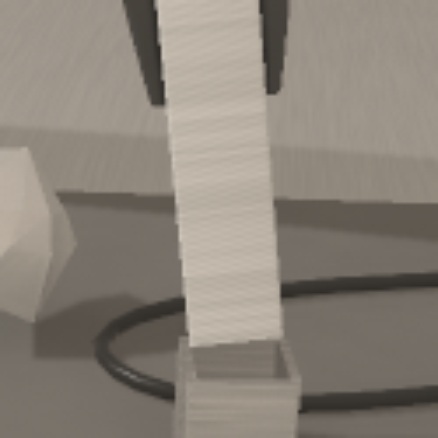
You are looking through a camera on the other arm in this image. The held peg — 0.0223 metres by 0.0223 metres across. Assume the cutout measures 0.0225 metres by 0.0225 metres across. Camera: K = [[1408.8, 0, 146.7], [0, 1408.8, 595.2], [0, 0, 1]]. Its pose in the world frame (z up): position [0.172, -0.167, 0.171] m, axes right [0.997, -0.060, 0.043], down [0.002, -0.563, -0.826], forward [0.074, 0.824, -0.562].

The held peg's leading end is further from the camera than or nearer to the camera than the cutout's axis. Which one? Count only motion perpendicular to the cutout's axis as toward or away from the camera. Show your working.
Tip at [235, 332], cutout at [238, 359]
Gap along the axis ≈ 5.4 mm
Pushed straight in, it lands at [233, 352]
Its miss has a component of 6.6 px further from the camera
Scale that way ≈ 1.71 px/mm
Offset = 6.6 / 1.71 = 3.9 mm
Final answer: further

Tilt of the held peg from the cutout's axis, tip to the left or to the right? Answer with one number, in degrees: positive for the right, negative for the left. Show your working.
Tip at [235, 332]
50 mm back along its center line: [217, 117]
If it were straight, that would be at [252, 124]
The difference has a component of 36.8 px to the left
At about 4.4 px/mm, that's 36.8 / 4.4 = 8.4 mm
Its back end leans asin(8.4 / 50) = 10° that way, so its tip points to the right
Final answer: 10

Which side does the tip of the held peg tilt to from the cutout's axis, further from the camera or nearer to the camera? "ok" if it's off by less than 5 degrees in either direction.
nearer

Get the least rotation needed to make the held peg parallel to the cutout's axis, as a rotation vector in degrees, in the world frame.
[13, 8, 0]

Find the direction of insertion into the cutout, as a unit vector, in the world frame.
[0.00, 0.00, -1.00]

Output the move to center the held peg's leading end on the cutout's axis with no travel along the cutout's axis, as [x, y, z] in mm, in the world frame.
[0.8, -4.0, 0.0]

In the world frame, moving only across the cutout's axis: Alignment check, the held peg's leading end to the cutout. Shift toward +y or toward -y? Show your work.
Move to the right ≈ 1.4 mm, along [0.99, -0.15, 0.00]
Move further from the camera ≈ -3.8 mm, along [0.15, 0.99, 0.00]
y: 1.4 × -0.15 + -3.8 × 0.99 = -4.0 mm
Final answer: -y

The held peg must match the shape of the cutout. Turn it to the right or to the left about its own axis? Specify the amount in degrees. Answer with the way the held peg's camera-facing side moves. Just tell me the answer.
right, 5 degrees

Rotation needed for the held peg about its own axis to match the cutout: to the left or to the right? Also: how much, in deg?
right, 5 degrees
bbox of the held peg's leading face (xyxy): [189, 318, 283, 346]
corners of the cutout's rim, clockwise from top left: [188, 340], [278, 341], [291, 380], [196, 379]
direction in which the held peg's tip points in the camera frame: [0.11, 0.92, 0.37]
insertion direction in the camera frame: [-0.04, 0.83, 0.56]
